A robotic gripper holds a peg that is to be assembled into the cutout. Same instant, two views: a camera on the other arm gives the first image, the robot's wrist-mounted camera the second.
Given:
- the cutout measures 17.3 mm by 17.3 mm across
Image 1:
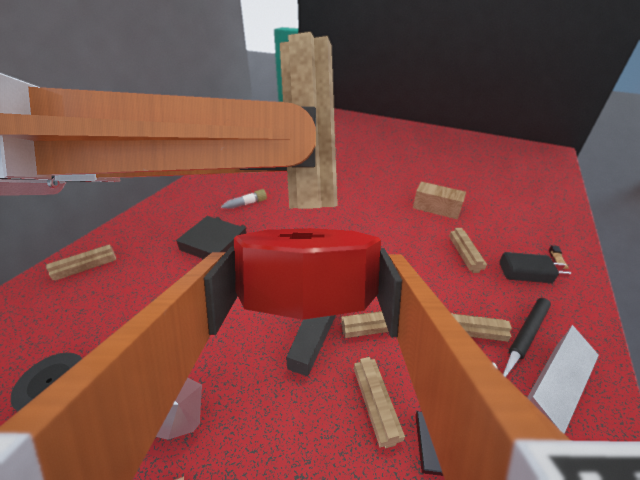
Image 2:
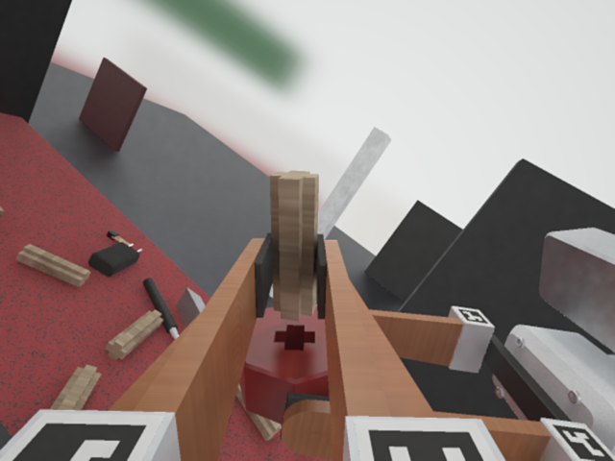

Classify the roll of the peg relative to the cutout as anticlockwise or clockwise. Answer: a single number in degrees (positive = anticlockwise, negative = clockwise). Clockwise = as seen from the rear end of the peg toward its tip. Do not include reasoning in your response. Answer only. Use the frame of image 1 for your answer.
-12
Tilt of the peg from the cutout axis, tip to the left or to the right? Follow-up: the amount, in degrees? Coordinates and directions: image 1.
Right, 3°
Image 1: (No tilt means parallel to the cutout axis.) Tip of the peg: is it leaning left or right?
Right.
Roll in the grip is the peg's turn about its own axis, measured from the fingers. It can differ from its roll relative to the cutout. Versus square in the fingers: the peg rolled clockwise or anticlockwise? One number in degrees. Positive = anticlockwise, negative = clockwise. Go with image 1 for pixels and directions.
-12
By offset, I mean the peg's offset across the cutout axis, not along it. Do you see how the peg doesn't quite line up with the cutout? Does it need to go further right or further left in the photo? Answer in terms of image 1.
It needs to go further left.
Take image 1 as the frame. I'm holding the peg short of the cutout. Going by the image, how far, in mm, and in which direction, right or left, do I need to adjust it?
4.6 mm, left
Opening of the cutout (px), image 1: (301, 235)
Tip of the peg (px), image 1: (313, 207)
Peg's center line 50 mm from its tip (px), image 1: (307, 66)
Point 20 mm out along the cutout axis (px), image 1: (301, 182)
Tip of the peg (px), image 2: (294, 308)
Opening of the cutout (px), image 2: (294, 336)
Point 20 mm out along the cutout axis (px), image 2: (295, 294)
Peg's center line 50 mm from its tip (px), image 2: (294, 194)
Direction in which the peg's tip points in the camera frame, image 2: [-0.02, 0.94, 0.33]
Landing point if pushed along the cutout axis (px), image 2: (294, 330)
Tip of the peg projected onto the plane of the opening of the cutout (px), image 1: (313, 235)
